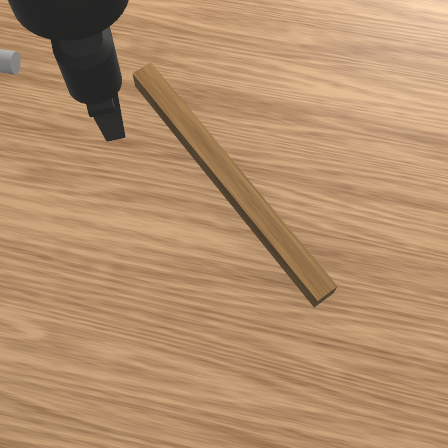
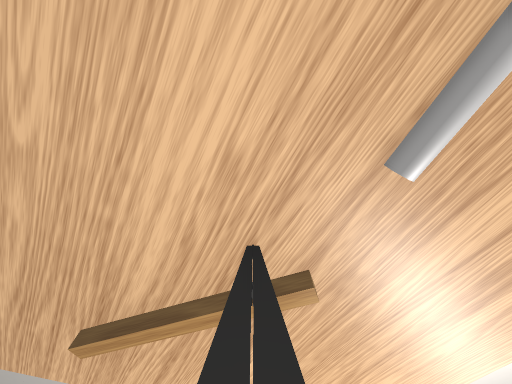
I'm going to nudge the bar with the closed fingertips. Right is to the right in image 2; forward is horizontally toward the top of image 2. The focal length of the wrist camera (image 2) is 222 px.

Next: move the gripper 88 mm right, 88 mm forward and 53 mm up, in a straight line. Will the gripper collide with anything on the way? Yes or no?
No
